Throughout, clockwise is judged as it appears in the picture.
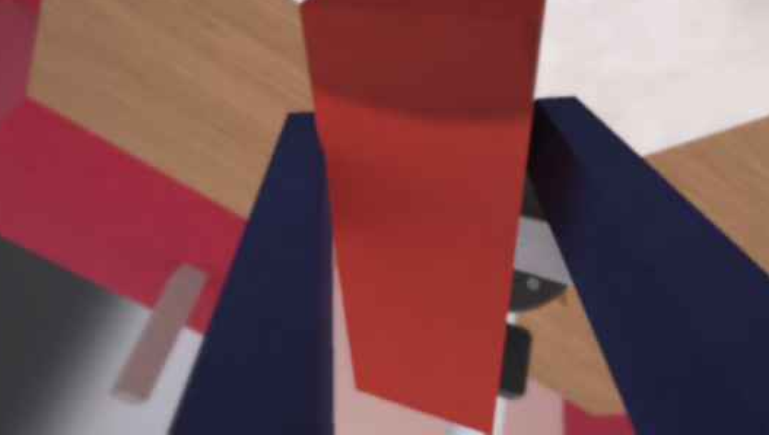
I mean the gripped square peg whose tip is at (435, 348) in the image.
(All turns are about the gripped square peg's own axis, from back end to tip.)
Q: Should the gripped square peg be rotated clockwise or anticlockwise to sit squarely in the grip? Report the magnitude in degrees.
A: Anticlockwise, 22°
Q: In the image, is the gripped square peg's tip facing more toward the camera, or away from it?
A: Away
